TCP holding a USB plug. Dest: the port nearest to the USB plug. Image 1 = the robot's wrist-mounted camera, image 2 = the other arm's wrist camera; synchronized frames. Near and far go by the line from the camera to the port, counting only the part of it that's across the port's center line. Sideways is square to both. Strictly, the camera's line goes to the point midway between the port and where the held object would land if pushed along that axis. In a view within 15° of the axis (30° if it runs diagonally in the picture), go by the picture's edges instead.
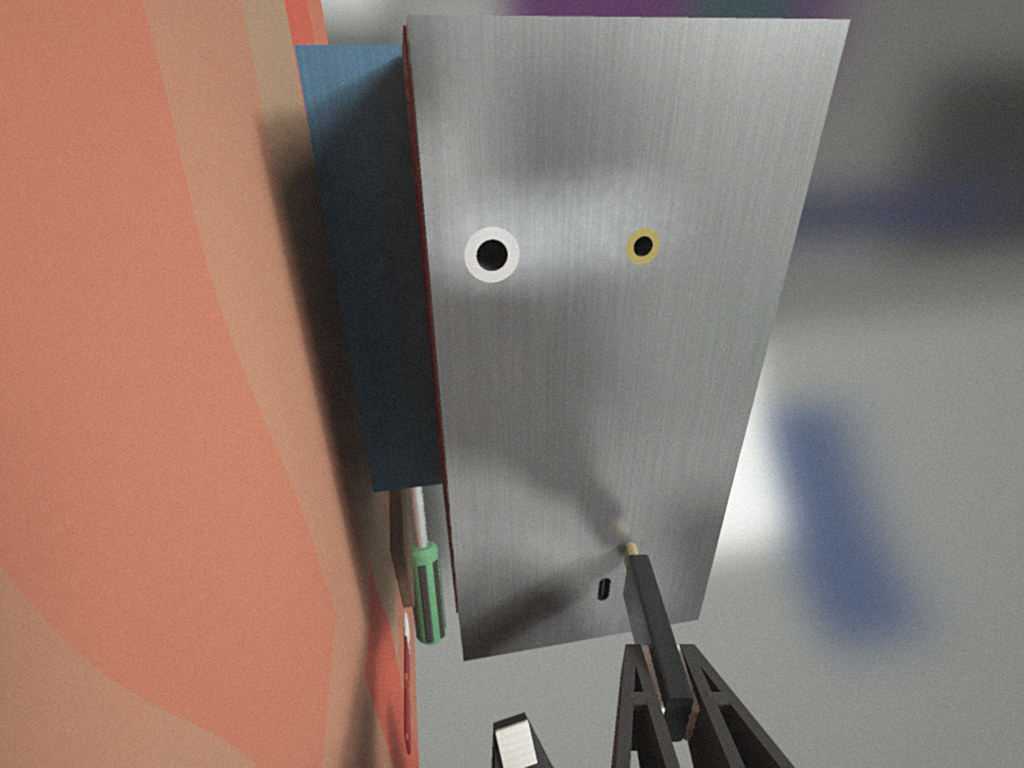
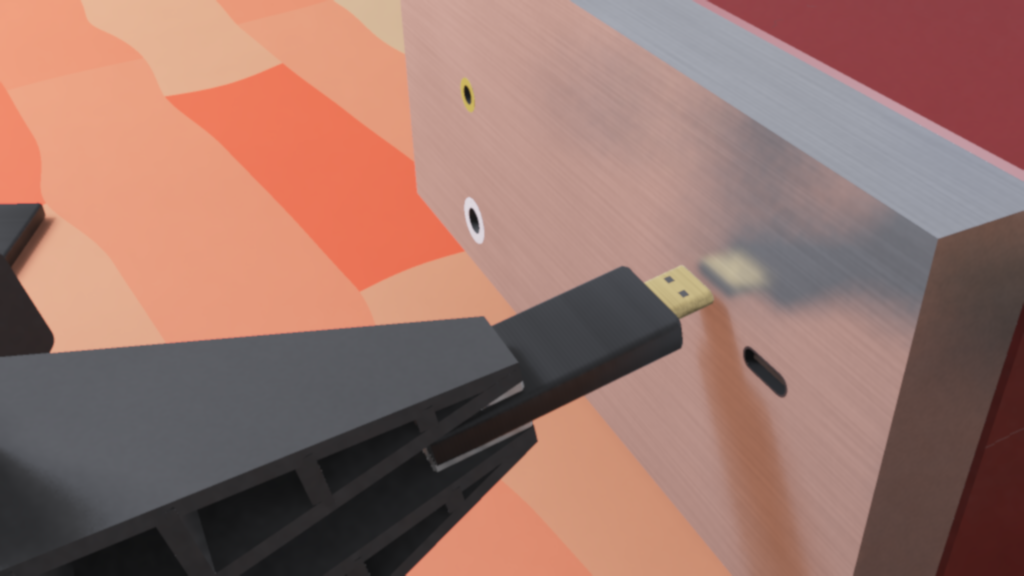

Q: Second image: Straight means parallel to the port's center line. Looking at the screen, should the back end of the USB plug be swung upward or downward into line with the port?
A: upward

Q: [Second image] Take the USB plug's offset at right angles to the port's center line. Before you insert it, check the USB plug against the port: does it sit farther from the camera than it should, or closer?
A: Farther

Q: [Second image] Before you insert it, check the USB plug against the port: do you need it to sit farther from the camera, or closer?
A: Closer

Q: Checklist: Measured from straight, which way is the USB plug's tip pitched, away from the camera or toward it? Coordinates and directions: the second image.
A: The tip is pitched 8° toward the camera.

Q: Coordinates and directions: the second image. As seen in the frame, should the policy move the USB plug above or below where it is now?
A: Below
